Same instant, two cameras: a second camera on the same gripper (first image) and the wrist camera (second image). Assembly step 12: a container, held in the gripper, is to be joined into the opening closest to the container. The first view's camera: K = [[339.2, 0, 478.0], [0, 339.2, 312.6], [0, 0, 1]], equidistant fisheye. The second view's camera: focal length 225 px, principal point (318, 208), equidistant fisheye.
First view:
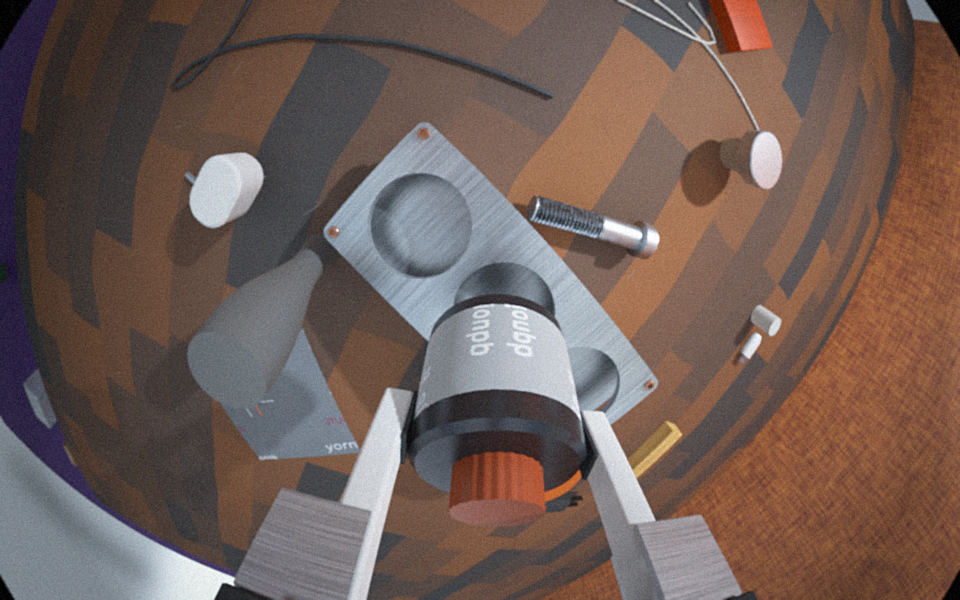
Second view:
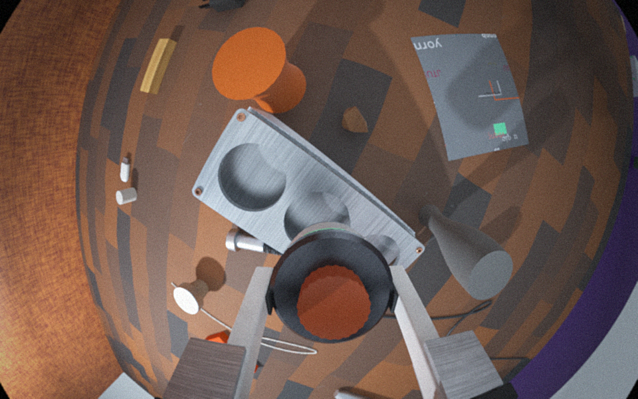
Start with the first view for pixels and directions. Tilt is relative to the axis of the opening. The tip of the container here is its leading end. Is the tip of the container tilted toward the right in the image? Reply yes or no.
yes

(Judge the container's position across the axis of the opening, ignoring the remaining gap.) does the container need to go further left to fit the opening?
no

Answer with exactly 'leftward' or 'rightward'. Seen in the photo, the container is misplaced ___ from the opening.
leftward

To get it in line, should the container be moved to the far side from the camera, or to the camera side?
To the far side from the camera, 3 mm.

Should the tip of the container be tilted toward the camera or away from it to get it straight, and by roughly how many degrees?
Away from the camera, 21.7°

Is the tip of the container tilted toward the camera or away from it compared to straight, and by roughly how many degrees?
Toward the camera, 21.7°

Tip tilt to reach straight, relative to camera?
21.7° away from the camera.
